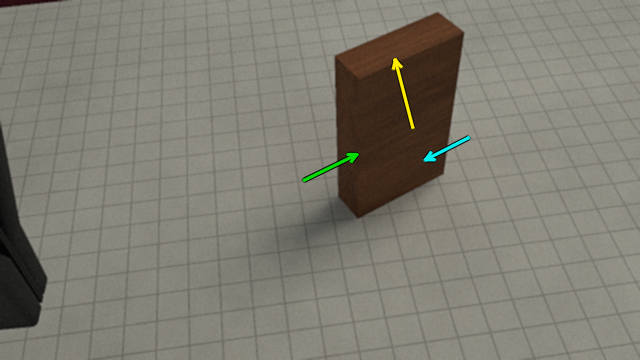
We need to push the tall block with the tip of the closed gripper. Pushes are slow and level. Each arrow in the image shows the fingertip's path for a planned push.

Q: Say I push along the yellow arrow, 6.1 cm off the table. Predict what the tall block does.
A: It starts to tip over.

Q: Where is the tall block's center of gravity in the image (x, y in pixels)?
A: (395, 121)
